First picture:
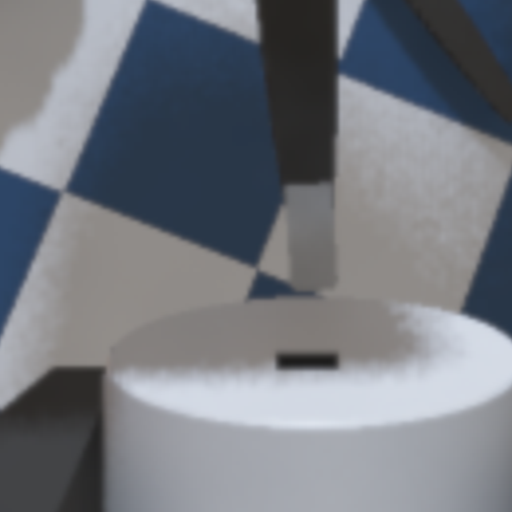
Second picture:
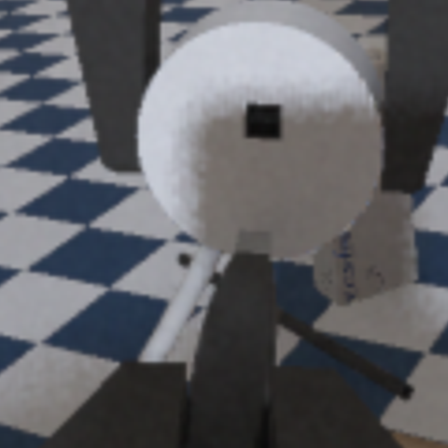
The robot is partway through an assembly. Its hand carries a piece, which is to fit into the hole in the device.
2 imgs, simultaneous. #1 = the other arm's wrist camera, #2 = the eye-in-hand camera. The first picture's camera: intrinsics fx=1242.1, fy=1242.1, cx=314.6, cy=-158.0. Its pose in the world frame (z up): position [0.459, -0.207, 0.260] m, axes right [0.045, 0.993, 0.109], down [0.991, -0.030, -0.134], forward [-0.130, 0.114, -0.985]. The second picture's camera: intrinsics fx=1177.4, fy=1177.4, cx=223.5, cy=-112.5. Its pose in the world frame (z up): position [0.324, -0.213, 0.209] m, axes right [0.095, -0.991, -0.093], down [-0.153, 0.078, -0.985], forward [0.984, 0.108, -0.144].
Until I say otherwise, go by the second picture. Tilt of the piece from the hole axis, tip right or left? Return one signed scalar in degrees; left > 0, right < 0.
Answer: 2

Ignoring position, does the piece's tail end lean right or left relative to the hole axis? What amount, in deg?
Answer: Right, 2 degrees

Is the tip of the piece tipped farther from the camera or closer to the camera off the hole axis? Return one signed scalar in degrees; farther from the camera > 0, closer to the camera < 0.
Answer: 7

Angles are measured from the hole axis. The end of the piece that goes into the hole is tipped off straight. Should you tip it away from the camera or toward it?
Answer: toward

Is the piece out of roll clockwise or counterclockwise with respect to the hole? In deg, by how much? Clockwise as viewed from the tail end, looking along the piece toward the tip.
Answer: Can't tell exactly from this view: probably between 6 degrees clockwise and 23 degrees counterclockwise. A closer look or another angle would help.

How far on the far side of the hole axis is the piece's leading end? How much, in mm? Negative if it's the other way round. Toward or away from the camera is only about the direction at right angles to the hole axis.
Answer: 18
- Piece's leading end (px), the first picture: (314, 283)
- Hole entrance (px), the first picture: (307, 361)
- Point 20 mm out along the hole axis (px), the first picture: (307, 122)
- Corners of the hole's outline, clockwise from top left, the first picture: (276, 351), (337, 351), (339, 371), (274, 371)
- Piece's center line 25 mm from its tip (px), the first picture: (299, 34)
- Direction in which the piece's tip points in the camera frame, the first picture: [0.06, 1.00, 0.00]
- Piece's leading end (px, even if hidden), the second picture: (254, 244)
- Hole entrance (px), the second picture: (263, 121)
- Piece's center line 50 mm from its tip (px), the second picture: (231, 400)
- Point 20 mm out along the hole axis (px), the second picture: (246, 171)
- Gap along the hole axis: 2 mm
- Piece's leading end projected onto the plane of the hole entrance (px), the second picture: (256, 238)
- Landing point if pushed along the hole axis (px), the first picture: (314, 305)

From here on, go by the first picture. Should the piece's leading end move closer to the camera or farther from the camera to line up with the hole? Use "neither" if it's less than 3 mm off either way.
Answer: Closer

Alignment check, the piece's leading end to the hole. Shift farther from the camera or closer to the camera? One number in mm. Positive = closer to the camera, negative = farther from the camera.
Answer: 18
